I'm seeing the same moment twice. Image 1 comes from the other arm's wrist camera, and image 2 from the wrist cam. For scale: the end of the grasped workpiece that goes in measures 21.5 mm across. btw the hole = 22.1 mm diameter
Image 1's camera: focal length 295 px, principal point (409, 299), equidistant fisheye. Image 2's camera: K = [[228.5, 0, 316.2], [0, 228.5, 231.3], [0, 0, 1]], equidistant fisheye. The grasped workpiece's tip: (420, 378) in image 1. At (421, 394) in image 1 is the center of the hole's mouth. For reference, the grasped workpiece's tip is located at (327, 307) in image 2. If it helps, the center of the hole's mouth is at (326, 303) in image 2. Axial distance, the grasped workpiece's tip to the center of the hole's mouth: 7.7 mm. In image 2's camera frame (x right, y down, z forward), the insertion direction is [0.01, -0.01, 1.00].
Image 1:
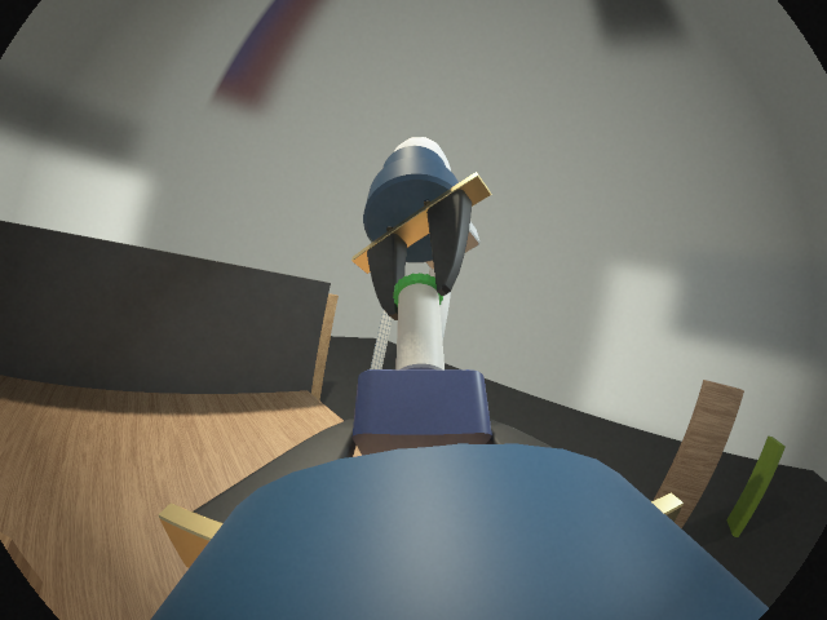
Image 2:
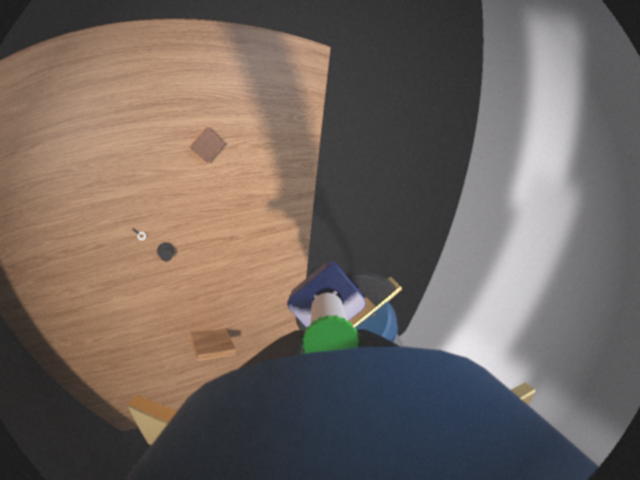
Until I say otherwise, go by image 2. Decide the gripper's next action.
It's lined up and straight, so slide it straight in.
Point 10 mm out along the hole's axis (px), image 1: (420, 373)
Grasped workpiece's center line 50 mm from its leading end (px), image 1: (418, 295)
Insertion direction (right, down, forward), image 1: [0.00, 0.73, -0.69]
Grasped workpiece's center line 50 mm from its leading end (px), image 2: (330, 340)
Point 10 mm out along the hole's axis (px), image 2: (327, 308)
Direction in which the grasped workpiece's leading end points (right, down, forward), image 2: [0.01, -0.02, 1.00]
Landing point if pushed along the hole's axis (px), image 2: (326, 303)
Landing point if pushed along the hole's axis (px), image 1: (420, 394)
